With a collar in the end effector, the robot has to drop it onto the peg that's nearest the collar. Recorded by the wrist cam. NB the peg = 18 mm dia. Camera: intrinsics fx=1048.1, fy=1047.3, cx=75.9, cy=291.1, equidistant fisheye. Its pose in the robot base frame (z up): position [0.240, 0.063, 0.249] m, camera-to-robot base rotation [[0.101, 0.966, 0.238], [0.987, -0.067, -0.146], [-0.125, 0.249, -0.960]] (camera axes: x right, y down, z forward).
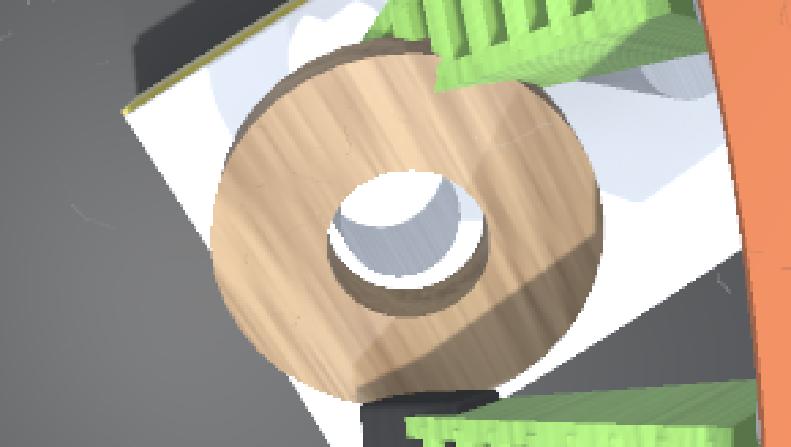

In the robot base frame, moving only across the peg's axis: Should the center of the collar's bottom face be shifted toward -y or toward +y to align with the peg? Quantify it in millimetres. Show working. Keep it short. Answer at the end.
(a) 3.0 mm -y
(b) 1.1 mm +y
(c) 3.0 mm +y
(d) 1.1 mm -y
Move to the right ≈ 3.4 mm, along [0.10, 0.99, 0.00]
Move toward the bottom of the picture ≈ 3.4 mm, along [0.99, -0.10, 0.00]
y: 3.4 × 0.99 + 3.4 × -0.1 = 3.0 mm
Answer: c
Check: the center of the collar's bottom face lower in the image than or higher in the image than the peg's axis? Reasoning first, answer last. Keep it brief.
Leading end at (405, 220), peg at (400, 217)
Gap along the axis ≈ 21.2 mm
Pushed straight on, it lands at (379, 193)
Its miss has a component of 22.9 px toward the top of the picture
Scale that way ≈ 6.84 px/mm
Offset = 22.9 / 6.84 = 3.3 mm
Answer: Higher
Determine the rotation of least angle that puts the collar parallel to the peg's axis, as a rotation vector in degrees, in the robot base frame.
[-8, -16, 0]
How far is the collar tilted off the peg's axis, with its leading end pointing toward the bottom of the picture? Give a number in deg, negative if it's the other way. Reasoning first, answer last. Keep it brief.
Leading end at (405, 220)
10 mm back along its center line: (410, 259)
If it were straight, that would be at (421, 236)
The difference has a component of 24.1 px toward the bottom of the picture
At about 8.5 px/mm, that's 24.1 / 8.5 = 2.8 mm
Its rear end leans asin(2.8 / 10) = 16° that way, so its leading end points toward the top of the picture
Answer: -16
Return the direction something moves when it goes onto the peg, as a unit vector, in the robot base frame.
[0.00, 0.00, -1.00]
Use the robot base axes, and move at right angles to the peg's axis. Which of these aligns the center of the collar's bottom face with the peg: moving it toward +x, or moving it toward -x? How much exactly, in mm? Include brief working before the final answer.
Move to the right ≈ 3.4 mm, along [0.10, 0.99, 0.00]
Move toward the bottom of the picture ≈ 3.4 mm, along [0.99, -0.10, 0.00]
x: 3.4 × 0.1 + 3.4 × 0.99 = 3.7 mm
Answer: +x, 3.7 mm
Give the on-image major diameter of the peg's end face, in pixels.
122 px
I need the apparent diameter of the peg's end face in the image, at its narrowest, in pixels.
118 px
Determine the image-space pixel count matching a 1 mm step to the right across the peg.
6.7
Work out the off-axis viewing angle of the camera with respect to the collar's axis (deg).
27°
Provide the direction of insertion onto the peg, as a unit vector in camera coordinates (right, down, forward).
[0.12, -0.25, 0.96]
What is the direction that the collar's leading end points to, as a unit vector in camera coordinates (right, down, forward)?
[0.22, -0.51, 0.83]
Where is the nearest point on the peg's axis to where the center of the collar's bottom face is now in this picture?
(430, 247)
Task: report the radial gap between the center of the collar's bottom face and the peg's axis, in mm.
4.8 mm
